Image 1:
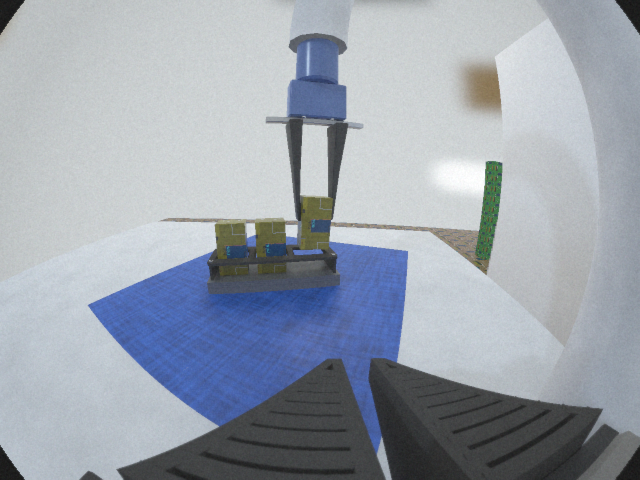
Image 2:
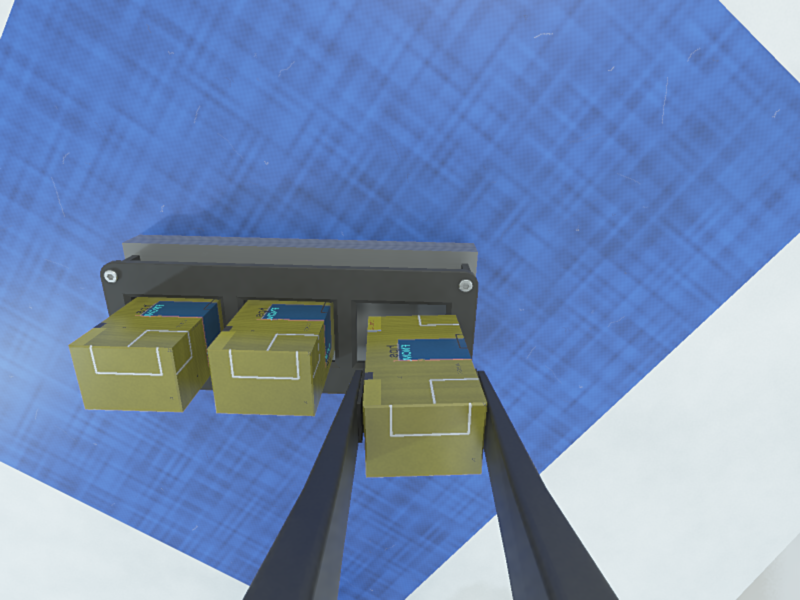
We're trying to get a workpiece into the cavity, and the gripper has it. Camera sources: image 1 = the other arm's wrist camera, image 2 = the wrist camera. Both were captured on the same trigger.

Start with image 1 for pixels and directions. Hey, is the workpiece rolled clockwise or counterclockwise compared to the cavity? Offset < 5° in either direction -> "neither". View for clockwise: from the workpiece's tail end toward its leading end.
neither

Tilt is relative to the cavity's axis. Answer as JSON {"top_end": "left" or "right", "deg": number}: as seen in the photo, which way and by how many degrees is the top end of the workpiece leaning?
{"top_end": "right", "deg": 3}

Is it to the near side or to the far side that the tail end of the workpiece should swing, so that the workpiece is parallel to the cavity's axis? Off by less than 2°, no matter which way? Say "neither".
neither

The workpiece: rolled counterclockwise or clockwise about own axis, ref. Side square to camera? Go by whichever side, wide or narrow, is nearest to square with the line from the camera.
Counterclockwise
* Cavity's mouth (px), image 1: (308, 250)
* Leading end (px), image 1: (312, 246)
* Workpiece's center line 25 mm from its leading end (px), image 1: (313, 227)
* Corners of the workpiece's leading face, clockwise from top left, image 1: (297, 244), (322, 243), (328, 249), (300, 249)
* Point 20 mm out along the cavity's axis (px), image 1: (308, 234)
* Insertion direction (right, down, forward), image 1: [-0.02, 0.96, 0.26]
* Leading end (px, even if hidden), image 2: (411, 343)
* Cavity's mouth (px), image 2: (400, 336)
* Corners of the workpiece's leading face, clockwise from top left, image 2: (369, 317), (454, 315), (451, 368), (371, 370)
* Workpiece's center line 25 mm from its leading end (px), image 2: (415, 374)
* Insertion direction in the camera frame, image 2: [0.02, -0.37, 0.93]
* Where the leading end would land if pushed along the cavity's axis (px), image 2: (411, 338)
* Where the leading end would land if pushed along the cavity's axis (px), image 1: (312, 250)

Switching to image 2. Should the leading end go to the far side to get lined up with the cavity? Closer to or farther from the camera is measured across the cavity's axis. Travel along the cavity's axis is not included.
No
